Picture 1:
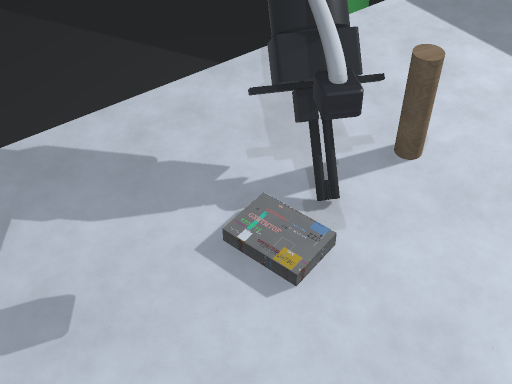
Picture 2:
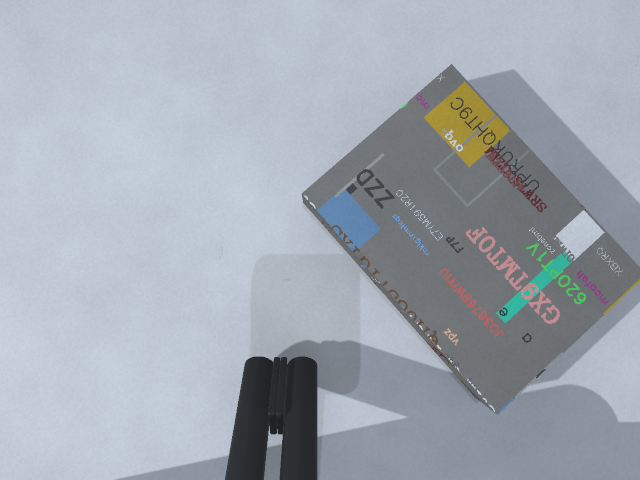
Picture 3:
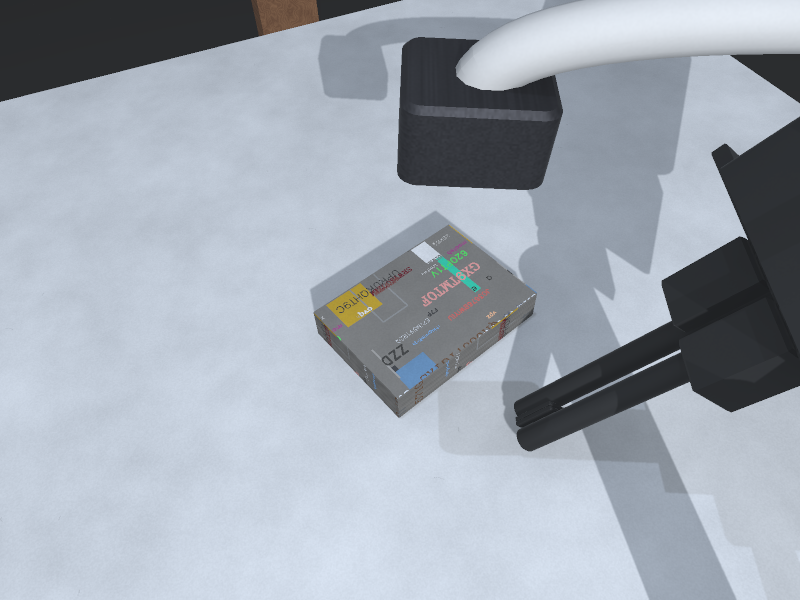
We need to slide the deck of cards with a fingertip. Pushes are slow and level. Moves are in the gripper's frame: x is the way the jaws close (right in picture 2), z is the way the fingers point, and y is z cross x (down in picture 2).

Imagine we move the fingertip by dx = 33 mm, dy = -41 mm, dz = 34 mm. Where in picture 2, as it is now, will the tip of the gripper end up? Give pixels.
(389, 195)

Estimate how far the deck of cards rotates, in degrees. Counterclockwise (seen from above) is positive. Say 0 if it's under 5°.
-29
